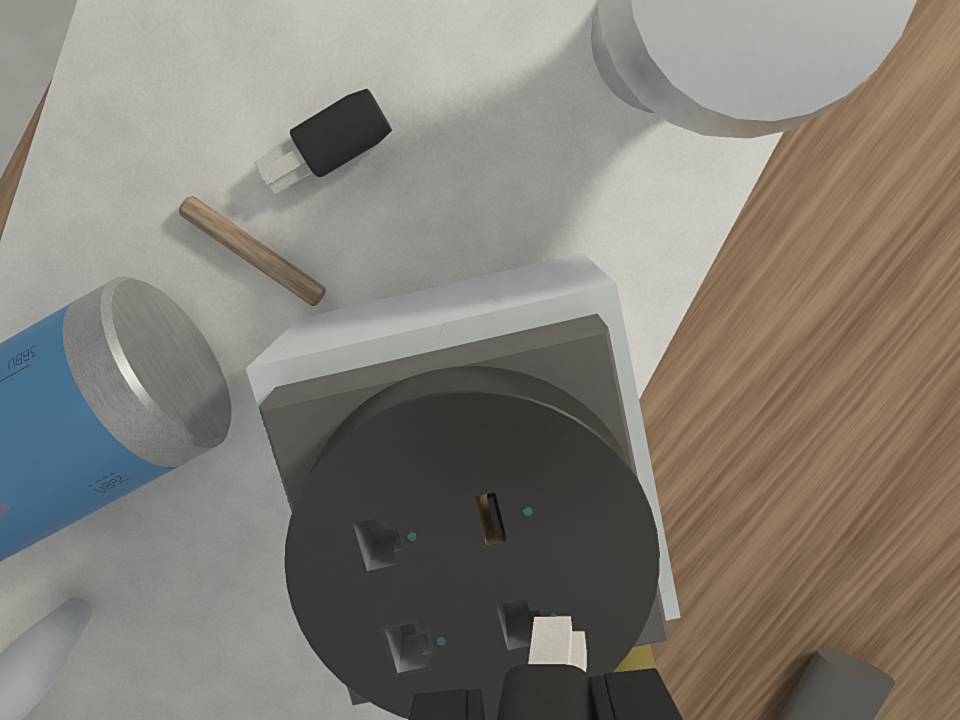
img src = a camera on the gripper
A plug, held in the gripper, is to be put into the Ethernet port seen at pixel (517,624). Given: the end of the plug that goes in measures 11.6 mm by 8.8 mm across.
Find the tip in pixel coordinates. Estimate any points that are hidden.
[555, 641]
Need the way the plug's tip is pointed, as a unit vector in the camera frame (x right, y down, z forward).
[0.14, -0.35, 0.92]
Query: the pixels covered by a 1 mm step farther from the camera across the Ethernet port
3.8
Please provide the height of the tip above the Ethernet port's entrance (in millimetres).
38.3 mm
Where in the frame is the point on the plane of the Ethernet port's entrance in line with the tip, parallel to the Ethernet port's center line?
[539, 544]
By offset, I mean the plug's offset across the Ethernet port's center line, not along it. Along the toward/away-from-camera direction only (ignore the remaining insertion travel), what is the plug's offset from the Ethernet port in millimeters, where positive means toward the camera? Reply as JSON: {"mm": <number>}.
{"mm": 20.1}
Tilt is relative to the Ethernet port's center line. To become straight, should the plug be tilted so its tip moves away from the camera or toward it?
It should be tilted so its tip moves away from the camera.
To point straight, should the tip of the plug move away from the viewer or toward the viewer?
away
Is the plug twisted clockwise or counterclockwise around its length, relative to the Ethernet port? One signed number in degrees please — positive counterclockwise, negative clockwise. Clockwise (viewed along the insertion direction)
-6
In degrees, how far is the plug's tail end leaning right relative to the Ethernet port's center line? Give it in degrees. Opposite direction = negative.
-10
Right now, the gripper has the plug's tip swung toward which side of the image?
Right
